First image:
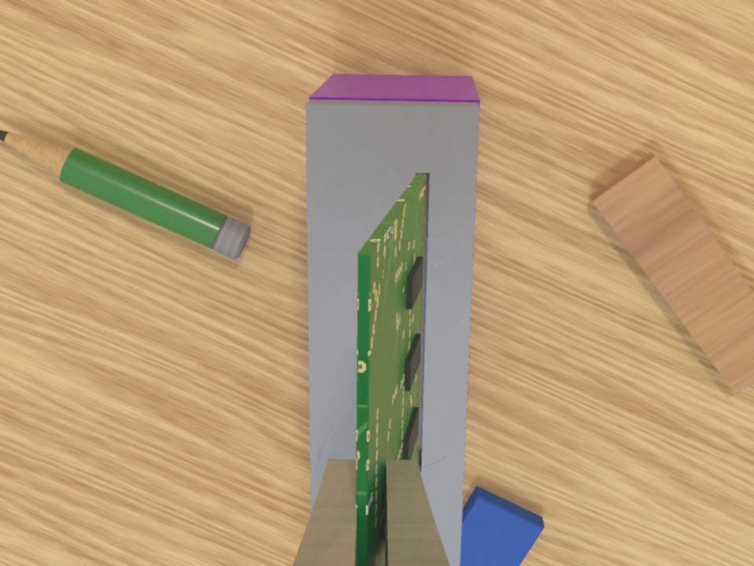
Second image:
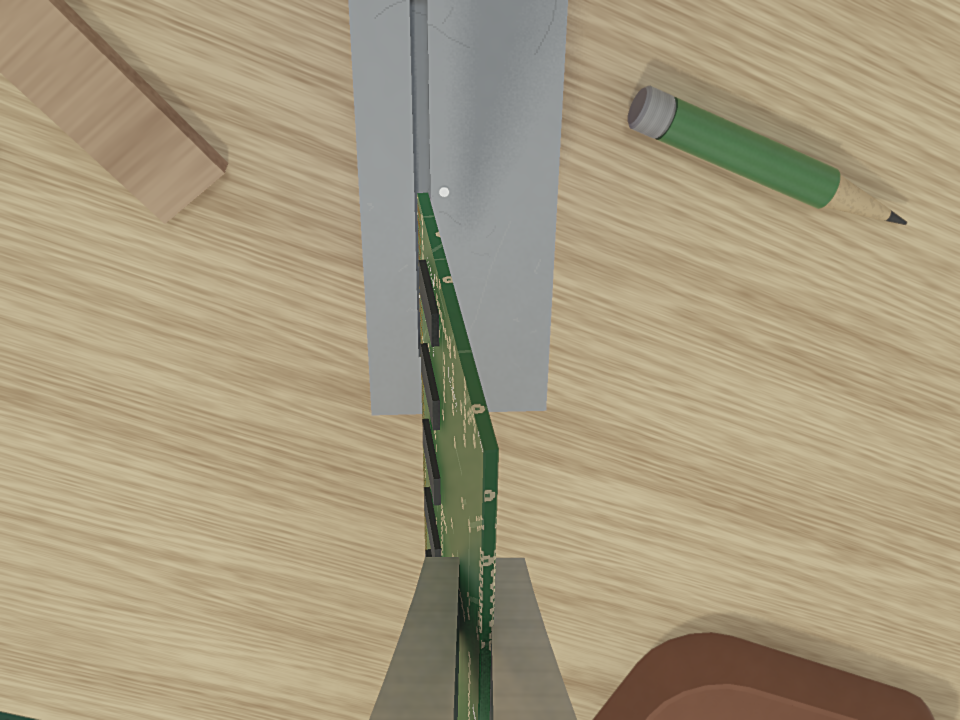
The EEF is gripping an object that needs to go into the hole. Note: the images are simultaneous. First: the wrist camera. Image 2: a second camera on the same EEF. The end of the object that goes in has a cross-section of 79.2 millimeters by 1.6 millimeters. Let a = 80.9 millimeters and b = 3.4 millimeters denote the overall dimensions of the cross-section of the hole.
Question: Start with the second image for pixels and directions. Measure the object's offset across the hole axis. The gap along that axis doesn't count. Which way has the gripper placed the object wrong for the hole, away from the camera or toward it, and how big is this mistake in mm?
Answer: Away from the camera, 12.6 mm.

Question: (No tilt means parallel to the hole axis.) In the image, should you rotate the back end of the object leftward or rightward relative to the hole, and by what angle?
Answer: Leftward, 5.8°

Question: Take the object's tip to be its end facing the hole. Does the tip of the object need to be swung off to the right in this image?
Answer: Yes.

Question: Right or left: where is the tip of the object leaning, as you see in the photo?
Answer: left

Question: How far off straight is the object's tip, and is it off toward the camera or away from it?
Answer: 2.1°, toward the camera
